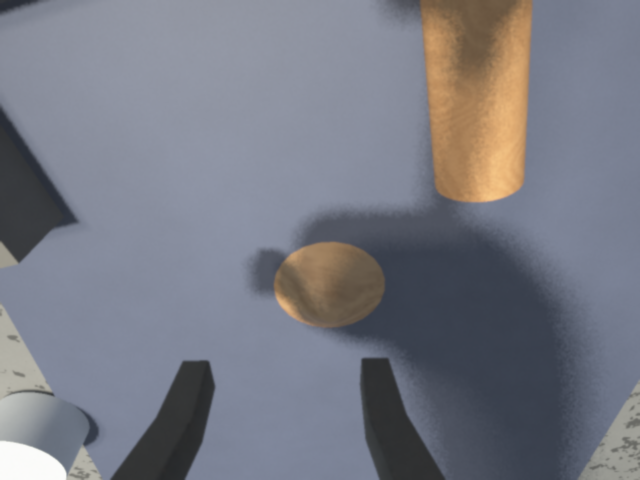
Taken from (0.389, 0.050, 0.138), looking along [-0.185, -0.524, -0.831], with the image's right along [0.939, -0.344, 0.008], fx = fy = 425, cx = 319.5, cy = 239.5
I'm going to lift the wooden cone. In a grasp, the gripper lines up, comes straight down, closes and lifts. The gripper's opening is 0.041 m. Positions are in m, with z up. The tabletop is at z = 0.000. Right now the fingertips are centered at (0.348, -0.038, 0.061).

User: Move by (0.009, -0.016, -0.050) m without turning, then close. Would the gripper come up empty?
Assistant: Yes

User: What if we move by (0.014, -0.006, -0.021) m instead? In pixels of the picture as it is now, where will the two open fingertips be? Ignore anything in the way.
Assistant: (274, 323) and (402, 321)

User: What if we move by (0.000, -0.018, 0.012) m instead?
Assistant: (235, 448) and (383, 446)

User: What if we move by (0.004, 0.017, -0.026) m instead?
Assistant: (216, 267) and (350, 265)

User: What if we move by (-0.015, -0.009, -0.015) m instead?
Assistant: (192, 365) and (319, 363)

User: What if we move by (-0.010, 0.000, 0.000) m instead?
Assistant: (182, 382) and (328, 380)

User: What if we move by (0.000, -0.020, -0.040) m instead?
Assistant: (258, 320) and (366, 319)

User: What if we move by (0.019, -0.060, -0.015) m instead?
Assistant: (342, 428) and (451, 427)
